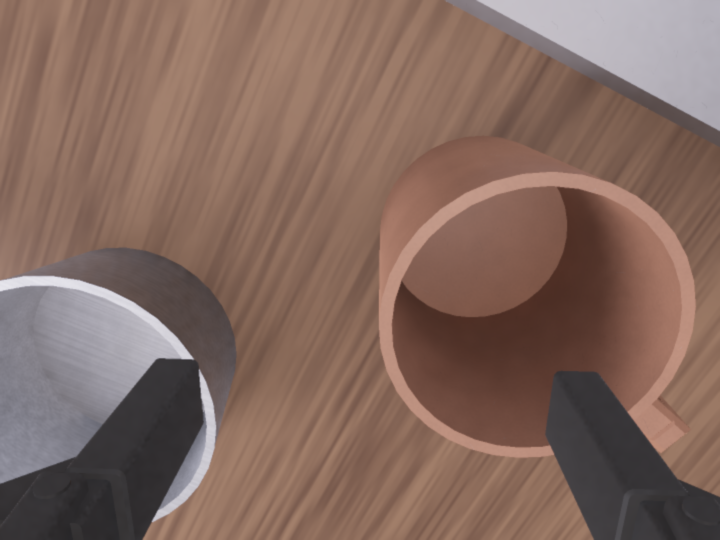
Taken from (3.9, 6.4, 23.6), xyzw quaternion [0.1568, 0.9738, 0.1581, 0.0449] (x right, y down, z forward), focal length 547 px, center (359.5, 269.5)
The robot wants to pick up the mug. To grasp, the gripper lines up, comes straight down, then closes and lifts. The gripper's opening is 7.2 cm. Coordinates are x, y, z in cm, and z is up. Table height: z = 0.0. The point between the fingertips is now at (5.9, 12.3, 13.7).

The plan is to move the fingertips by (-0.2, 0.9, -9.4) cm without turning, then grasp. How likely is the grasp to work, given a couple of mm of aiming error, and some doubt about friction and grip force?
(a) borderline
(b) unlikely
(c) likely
c

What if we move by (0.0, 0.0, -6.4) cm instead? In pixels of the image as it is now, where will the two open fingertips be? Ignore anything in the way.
(264, 286) and (490, 292)

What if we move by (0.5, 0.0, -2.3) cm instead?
(213, 348) and (503, 357)

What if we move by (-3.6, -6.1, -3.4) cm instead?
(283, 44) and (606, 48)

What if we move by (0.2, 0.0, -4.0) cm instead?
(241, 317) and (500, 324)

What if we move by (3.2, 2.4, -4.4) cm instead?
(182, 406) and (417, 414)

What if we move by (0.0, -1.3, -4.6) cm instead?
(234, 269) and (491, 275)

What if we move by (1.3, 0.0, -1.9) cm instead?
(178, 364) and (472, 374)

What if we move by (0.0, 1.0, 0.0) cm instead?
(221, 432) and (559, 444)
